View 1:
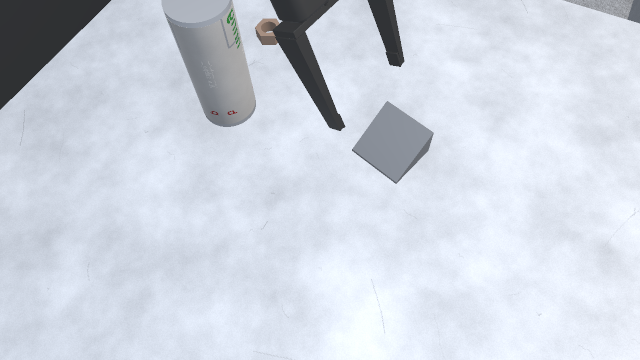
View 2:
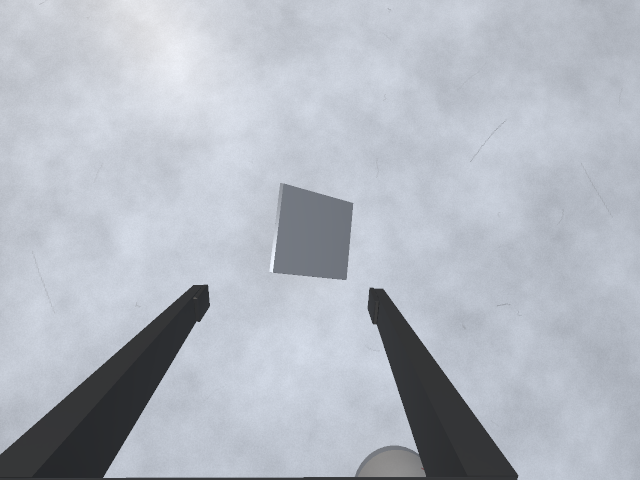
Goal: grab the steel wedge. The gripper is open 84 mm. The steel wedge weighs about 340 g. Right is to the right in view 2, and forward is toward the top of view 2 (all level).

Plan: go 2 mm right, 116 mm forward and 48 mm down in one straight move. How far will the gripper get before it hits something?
About 103 mm
